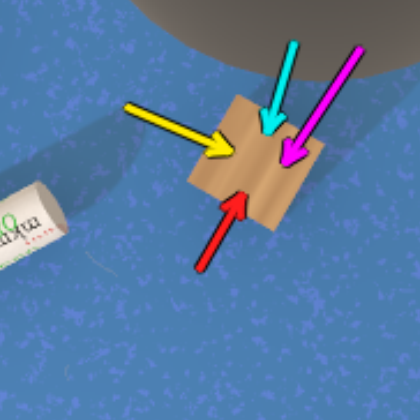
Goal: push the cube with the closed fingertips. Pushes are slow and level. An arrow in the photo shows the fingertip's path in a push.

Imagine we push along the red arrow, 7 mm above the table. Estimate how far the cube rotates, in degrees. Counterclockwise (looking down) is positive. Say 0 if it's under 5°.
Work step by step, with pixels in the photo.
The push goes from (199, 268) to (241, 196).
In the photo, it goes mostly up.
The center of mass is at (257, 164).
The push's line passes through the center of mass.
Pushing up, through the center of mass, slides it with almost no turn.
Answer: 0
